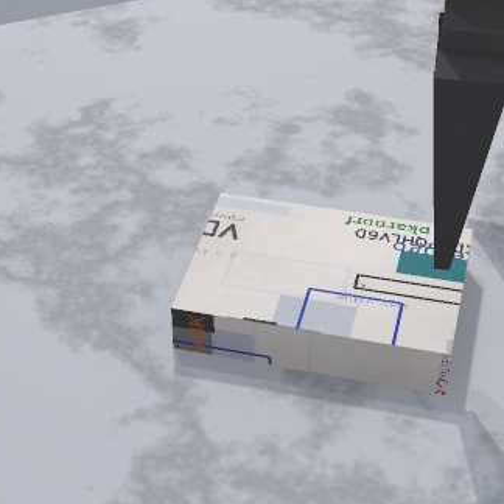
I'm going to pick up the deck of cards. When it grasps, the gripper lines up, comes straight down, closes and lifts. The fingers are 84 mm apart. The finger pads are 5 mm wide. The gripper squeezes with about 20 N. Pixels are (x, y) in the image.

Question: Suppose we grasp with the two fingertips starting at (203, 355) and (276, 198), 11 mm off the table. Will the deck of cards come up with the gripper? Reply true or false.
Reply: true
